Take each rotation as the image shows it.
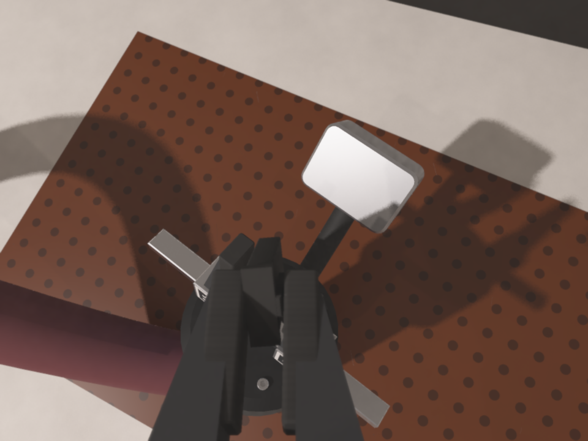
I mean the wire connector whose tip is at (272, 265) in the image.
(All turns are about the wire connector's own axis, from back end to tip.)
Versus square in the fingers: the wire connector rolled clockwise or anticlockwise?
anticlockwise
